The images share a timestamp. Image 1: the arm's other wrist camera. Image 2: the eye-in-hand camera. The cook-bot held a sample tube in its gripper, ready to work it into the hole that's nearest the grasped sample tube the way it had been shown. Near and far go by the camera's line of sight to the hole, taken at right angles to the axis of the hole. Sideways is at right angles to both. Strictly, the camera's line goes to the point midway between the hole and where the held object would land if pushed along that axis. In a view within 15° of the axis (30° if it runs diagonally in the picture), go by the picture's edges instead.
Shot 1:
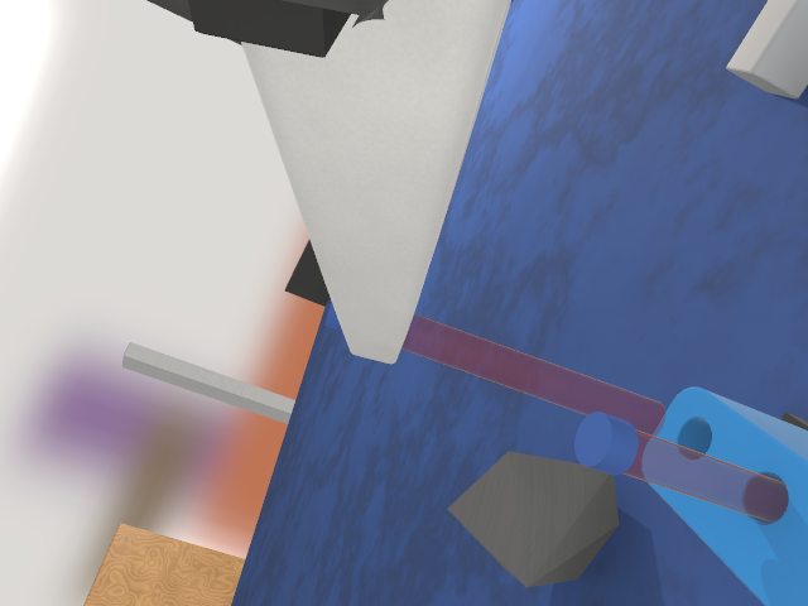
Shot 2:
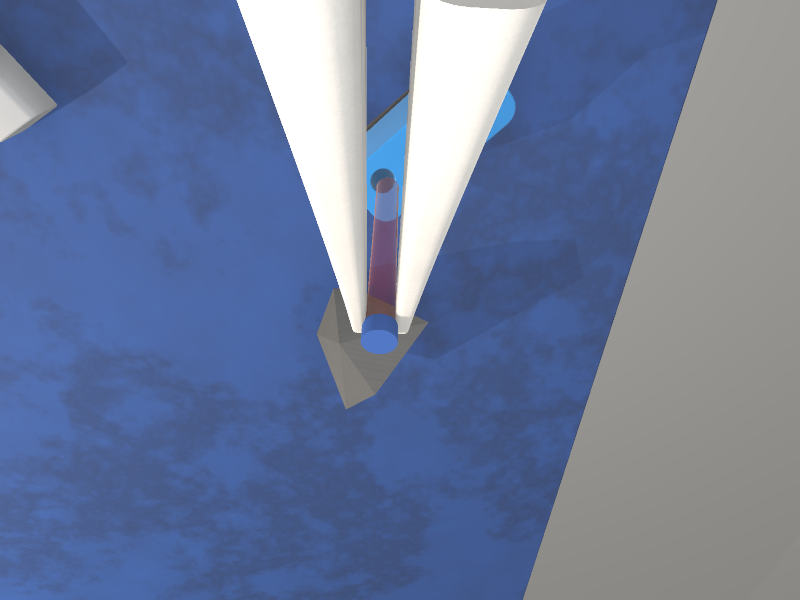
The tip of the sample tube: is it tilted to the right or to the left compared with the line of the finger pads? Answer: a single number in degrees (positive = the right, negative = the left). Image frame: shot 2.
1
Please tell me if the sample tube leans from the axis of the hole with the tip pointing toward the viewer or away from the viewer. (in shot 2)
Toward
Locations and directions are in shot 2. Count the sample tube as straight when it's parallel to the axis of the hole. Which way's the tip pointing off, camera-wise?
Toward the camera.
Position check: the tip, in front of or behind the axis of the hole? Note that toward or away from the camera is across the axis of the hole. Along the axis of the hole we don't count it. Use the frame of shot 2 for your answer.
In front
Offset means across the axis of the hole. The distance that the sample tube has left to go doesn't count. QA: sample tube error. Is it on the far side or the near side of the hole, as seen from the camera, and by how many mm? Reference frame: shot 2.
Near side, 2.0 mm
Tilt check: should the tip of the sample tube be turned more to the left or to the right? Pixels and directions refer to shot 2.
left
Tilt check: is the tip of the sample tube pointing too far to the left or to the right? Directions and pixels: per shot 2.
right
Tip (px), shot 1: (657, 420)
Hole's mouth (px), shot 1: (693, 438)
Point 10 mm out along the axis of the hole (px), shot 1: (668, 429)
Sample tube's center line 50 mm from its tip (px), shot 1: (493, 362)
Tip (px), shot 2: (387, 186)
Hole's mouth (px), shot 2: (383, 181)
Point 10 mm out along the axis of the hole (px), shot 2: (385, 186)
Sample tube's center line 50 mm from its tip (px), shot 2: (384, 251)
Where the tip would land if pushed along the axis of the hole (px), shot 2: (383, 176)
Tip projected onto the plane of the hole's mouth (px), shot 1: (699, 436)
